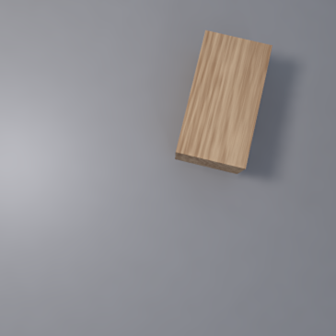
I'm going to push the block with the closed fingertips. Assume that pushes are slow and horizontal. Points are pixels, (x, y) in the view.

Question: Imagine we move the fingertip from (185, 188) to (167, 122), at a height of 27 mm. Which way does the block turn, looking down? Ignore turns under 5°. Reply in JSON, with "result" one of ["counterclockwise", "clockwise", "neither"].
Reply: {"result": "clockwise"}
